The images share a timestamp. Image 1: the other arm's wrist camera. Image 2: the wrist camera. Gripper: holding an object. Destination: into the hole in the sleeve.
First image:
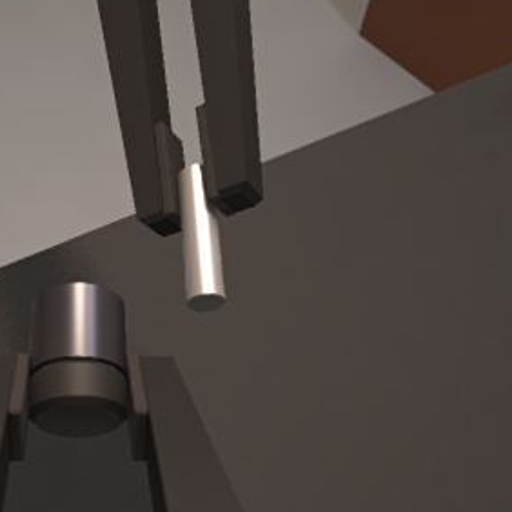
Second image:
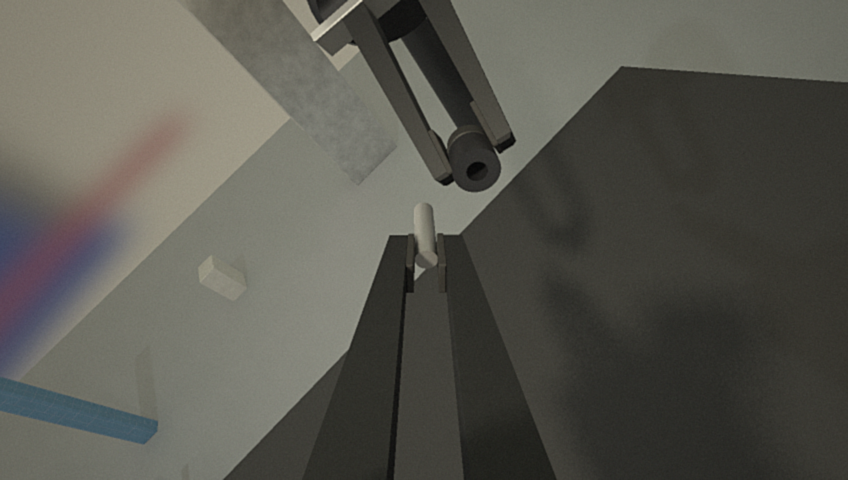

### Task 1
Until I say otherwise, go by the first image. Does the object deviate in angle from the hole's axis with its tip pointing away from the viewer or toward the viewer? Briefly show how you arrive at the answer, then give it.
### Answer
Tip at (206, 302)
30 mm back along its center line: (195, 180)
If it were straight, that would be at (195, 185)
The difference has a component of 4.8 px toward the viewer
At about 3.15 px/mm, that's 4.8 / 3.15 = 1.5 mm
Its tail end leans asin(1.5 / 30) = 3° that way, so its tip points away from the viewer
=> Away
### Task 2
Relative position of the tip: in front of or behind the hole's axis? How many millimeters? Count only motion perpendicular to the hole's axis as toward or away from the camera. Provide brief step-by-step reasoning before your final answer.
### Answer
The first image: tip at (206, 302), hole at (78, 309)
The second image: tip at (423, 210), hole at (477, 171)
Let g be the gap along the axis, d the offset away from the first image's camera, and s the offset to the right in the first image
s ≈ 25.2 mm
In the first image it looks 1.3 mm out along the axis: 0.85 g - 0.52 d + 0.06 s = 1.3
In the second image it looks 7.4 mm out along the axis: 0.5 g + 0.86 d + 0.11 s = 7.4
Solving: g = 2.2 mm, d = 4.1 mm
=> Behind, 4.1 mm
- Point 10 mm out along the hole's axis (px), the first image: (78, 266)
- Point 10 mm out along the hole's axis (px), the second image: (481, 184)
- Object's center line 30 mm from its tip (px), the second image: (426, 257)
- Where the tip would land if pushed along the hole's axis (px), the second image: (423, 207)
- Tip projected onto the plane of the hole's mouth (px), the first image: (207, 312)
